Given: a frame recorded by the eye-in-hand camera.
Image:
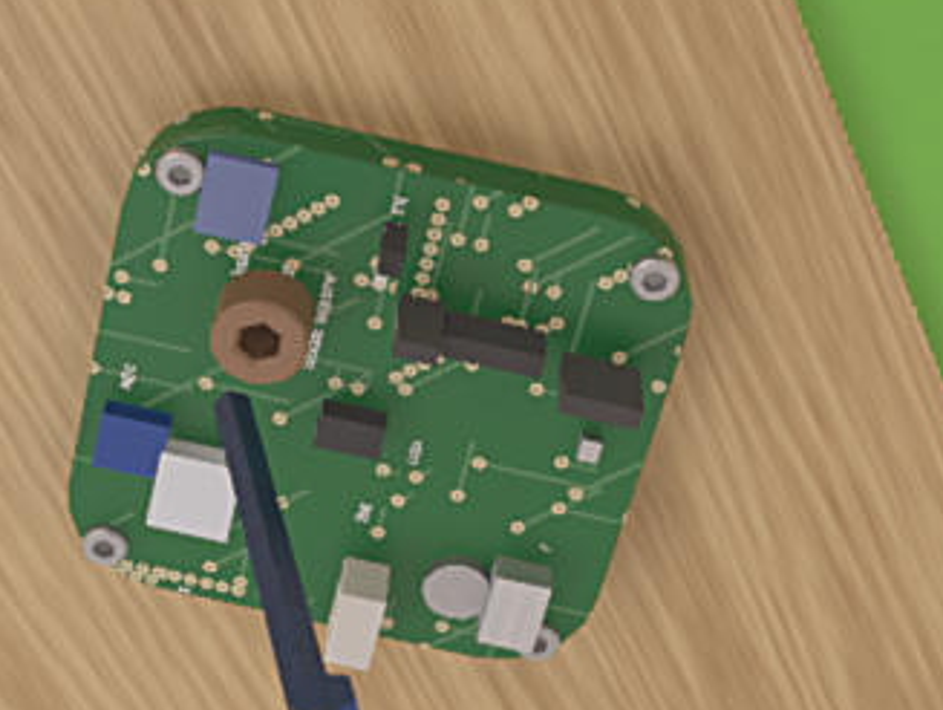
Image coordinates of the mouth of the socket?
(259, 344)
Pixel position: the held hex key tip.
(232, 406)
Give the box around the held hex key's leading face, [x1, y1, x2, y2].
[212, 388, 252, 424]
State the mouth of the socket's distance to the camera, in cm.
21.7 cm
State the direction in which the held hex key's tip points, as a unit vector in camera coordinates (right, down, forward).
[-0.20, -0.30, 0.93]
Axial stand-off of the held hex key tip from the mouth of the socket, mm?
11.0 mm
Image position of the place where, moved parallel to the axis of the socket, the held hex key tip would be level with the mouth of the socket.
(246, 341)
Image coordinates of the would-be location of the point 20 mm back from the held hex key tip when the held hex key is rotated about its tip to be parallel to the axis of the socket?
(202, 544)
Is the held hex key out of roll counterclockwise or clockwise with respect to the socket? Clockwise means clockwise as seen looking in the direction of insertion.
counterclockwise
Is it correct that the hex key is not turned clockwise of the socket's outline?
Yes
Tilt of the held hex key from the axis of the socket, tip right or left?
left
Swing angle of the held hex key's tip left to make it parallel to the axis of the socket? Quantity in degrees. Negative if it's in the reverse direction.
-14
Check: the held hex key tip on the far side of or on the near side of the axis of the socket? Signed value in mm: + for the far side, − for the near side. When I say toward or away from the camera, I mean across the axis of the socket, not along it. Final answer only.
-0.1
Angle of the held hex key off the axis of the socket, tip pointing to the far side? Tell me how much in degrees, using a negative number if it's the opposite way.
+9
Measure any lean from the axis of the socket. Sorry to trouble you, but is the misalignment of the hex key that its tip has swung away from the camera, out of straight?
Yes
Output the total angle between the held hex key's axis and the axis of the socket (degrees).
17
